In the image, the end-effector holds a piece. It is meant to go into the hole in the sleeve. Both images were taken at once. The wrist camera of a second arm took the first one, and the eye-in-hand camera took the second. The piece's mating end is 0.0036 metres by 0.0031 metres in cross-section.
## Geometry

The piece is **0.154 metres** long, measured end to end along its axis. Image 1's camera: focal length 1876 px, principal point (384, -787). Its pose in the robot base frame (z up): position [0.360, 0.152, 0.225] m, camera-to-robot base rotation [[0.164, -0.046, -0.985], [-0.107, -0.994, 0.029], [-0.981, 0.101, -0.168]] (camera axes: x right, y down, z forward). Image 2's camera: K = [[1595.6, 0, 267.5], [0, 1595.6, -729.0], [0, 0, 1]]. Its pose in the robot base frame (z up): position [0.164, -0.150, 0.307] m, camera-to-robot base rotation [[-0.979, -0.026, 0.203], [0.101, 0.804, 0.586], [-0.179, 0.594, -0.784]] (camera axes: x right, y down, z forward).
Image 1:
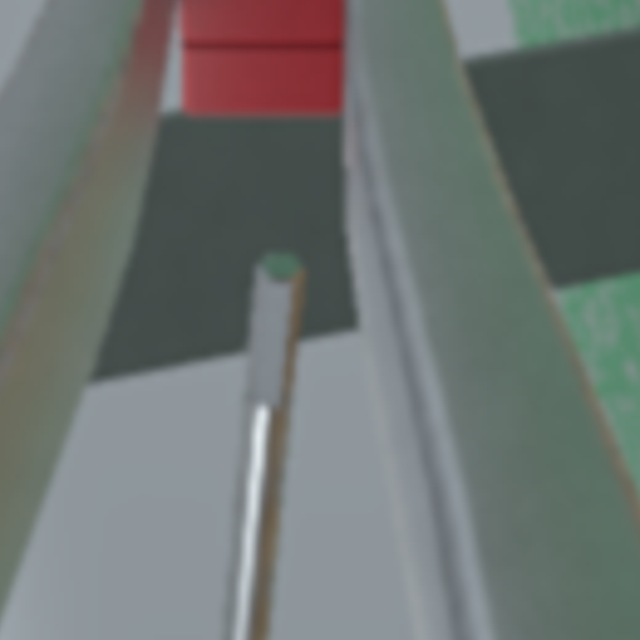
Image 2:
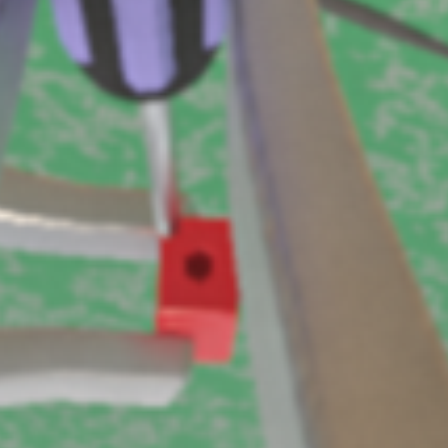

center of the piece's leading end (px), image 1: (281, 266)
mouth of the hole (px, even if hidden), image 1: (269, 71)
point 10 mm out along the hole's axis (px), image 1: (270, 191)
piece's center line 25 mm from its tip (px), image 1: (251, 575)
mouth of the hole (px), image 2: (199, 263)
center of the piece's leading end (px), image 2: (169, 223)
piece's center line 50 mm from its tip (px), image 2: (158, 121)
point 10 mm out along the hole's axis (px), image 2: (202, 240)
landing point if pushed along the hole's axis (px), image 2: (167, 254)
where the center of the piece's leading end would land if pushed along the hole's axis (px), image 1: (279, 108)
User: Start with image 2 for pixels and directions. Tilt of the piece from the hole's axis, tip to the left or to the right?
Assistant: right
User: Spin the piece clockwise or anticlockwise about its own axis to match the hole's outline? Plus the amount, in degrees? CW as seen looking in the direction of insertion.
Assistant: Hard to tell from this view: probably between 26° clockwise and 13° anticlockwise. A closer look or another angle would help.
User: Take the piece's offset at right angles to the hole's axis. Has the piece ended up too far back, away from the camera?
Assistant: Yes
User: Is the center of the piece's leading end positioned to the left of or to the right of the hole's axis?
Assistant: left
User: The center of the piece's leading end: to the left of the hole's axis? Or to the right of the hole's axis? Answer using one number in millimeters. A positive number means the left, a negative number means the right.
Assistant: 5
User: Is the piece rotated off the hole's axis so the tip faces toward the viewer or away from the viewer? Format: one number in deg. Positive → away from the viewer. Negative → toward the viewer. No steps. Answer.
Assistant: 6
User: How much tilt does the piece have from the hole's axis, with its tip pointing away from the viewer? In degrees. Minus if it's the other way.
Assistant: 6
